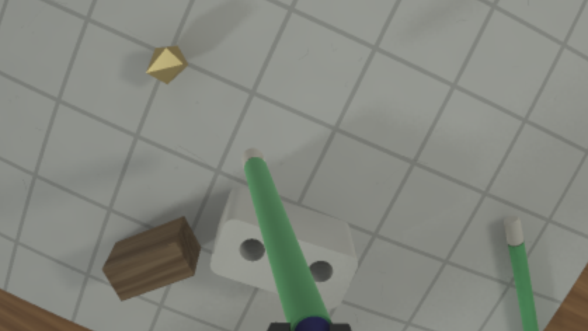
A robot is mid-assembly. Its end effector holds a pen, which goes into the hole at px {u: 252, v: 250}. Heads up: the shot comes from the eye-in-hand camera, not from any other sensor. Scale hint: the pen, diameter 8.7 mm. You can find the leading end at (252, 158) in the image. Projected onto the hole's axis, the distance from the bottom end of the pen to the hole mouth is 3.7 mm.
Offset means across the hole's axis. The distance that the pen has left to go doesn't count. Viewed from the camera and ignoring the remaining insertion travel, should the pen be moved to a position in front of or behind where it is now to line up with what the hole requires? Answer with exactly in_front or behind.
behind
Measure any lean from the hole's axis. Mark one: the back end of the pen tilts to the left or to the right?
right
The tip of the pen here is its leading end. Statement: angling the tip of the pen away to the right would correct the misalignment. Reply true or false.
true
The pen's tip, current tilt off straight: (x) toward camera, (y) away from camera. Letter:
y
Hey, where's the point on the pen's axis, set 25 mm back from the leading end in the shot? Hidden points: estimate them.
(258, 176)
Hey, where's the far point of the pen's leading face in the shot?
(251, 166)
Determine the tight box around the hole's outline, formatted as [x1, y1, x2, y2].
[239, 238, 265, 261]
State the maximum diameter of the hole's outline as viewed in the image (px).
26 px
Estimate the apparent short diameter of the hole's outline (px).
22 px
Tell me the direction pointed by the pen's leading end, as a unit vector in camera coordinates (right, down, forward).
[-0.23, -0.18, 0.96]
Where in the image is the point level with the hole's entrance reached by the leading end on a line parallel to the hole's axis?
(252, 154)
